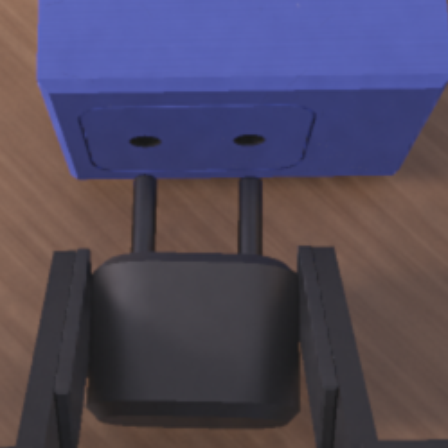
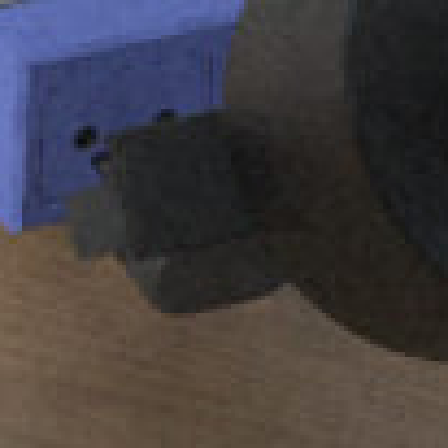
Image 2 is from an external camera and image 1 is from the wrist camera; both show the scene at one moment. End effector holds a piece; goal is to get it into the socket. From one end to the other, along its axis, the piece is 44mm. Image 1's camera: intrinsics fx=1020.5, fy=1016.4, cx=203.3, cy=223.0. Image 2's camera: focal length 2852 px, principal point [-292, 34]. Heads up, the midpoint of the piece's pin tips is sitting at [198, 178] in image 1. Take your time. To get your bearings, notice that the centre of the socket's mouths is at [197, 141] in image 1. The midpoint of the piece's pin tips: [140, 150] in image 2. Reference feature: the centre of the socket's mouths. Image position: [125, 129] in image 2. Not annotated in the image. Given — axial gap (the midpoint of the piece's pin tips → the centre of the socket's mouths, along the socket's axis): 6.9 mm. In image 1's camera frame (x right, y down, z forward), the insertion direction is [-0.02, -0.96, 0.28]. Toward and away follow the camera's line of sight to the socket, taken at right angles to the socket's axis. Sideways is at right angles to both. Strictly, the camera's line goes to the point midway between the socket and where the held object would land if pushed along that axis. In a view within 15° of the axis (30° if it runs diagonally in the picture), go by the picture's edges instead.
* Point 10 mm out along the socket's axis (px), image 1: [198, 192]
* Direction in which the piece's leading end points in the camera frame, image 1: [0.02, -0.96, 0.29]
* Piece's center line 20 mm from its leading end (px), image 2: [180, 201]
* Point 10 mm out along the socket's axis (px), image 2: [146, 154]
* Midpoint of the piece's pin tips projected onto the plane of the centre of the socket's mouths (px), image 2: [125, 133]
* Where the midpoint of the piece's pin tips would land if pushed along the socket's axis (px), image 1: [197, 142]
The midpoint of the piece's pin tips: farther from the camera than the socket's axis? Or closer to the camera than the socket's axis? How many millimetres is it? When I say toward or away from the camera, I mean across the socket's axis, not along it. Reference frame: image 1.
1.0 mm farther
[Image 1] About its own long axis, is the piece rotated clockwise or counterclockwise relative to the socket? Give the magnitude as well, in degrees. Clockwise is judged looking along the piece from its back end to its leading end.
0 degrees
